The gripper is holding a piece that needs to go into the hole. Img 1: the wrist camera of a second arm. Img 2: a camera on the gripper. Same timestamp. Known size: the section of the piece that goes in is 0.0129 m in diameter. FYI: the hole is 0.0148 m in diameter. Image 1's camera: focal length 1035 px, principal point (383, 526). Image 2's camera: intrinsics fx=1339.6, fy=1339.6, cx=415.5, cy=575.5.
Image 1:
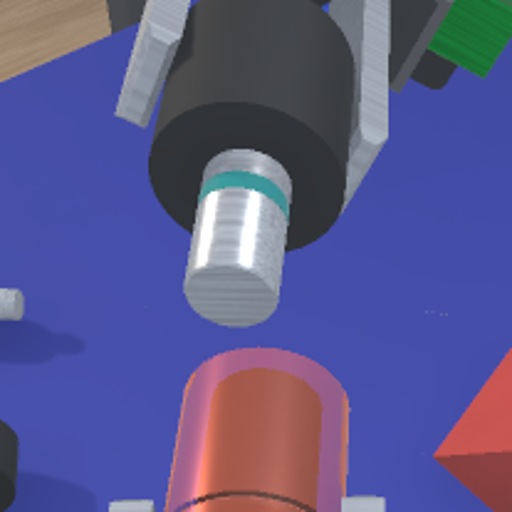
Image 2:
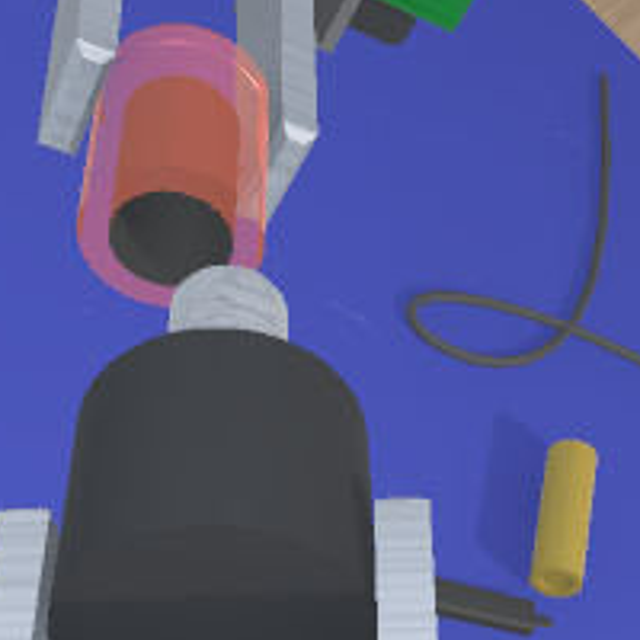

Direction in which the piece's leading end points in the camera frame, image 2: [-0.07, -0.74, 0.67]
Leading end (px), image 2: (229, 311)
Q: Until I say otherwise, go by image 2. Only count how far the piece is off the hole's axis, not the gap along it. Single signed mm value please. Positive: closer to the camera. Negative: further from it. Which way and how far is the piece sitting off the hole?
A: 4
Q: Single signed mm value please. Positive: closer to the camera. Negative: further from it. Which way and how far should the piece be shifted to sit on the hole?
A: -4
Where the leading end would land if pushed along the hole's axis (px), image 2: (234, 222)
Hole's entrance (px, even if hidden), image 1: (267, 407)
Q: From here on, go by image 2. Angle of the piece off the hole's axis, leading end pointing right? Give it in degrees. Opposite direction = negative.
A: 0
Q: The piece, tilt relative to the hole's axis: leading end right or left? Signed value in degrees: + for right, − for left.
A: 0
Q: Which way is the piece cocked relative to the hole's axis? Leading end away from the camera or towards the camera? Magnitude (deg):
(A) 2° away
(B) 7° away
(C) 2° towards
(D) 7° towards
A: B
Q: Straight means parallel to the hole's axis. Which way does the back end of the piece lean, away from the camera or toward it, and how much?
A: Toward the camera, 7 degrees.
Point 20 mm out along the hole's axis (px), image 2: (159, 364)
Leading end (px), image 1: (230, 297)
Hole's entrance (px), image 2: (171, 240)
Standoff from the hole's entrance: 15 mm
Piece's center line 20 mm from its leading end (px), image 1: (246, 192)
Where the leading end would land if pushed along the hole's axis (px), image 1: (219, 375)
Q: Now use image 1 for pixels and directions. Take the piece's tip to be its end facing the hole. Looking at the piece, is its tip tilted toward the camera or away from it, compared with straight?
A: away
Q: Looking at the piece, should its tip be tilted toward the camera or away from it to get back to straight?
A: toward
